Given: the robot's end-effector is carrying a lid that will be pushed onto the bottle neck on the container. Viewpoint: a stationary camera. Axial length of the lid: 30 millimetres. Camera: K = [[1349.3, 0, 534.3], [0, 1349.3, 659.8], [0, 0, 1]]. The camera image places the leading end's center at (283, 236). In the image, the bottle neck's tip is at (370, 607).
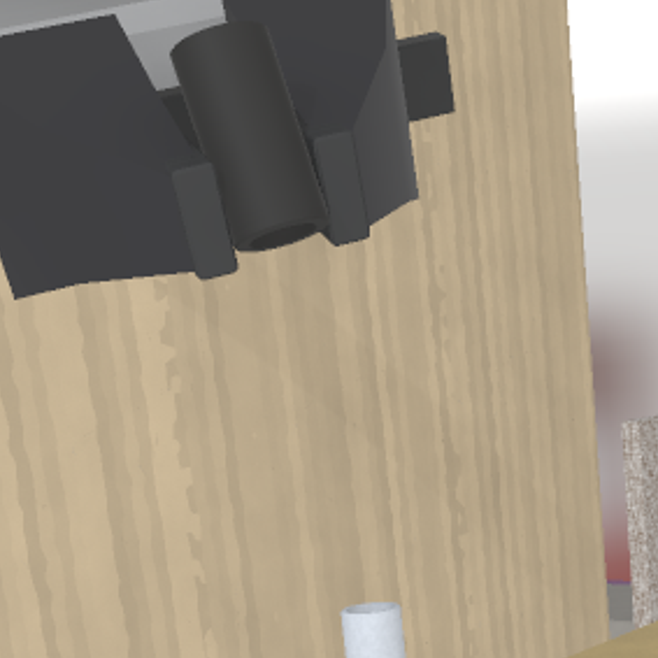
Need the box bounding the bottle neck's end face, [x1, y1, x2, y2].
[340, 601, 399, 614]
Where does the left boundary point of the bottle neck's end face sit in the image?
(340, 611)
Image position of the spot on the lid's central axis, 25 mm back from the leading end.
(229, 75)
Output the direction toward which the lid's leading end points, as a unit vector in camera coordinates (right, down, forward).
[0.30, 0.94, 0.14]
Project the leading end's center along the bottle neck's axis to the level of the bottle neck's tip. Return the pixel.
(327, 614)
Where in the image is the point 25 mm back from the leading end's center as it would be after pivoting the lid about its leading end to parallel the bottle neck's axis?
(263, 64)
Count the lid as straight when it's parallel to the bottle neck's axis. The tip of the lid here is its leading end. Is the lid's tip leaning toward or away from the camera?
It's leaning toward the camera.
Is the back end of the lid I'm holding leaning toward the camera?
No.
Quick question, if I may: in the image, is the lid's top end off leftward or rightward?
It is off 12° leftward.
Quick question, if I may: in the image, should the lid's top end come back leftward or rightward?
It should come back 12° rightward.
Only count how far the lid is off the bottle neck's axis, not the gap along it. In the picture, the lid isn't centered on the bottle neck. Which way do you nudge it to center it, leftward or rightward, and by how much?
Rightward, 7.3 mm
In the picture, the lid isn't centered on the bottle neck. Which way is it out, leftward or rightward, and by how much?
Leftward, 7.3 mm
